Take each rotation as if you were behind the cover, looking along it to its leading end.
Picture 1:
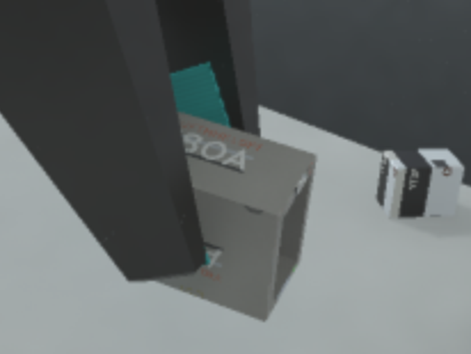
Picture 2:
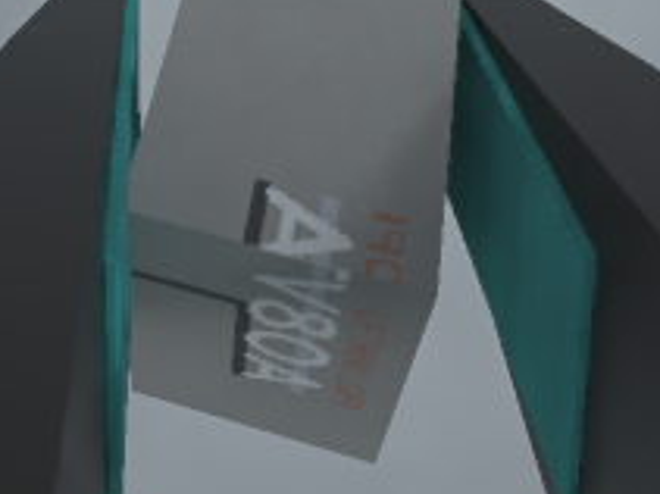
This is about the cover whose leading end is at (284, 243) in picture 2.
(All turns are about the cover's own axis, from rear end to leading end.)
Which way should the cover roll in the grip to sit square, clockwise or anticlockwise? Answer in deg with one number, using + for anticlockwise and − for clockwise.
15
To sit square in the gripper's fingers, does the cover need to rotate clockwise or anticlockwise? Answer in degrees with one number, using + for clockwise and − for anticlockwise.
-15
